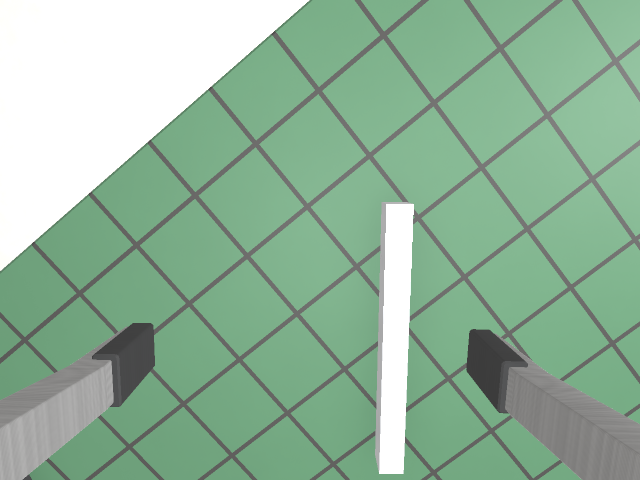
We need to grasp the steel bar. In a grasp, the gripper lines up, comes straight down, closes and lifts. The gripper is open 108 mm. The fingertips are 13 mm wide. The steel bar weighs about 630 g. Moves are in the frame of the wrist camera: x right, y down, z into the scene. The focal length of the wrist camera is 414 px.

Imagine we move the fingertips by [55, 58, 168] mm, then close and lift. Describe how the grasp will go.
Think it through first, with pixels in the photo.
Open fingertips: [317, 365] and [460, 367]
Their height above the table: 10 mm
Way in: clear.
The fingers overlap it by 12 mm from their tips.
Width at the pads: 18 mm
Once gripped, the pads press on it head-on.
Weight: about 630 g
Center of mass: [392, 340], 21 mm horizontally from the middle of where it's gripped
The pads can hold that.
Answer: It's held firmly, and lifts cleanly.

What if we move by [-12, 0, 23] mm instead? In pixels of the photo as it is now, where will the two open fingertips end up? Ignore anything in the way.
[146, 330] and [417, 335]

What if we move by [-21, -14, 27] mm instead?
[129, 293] and [392, 298]
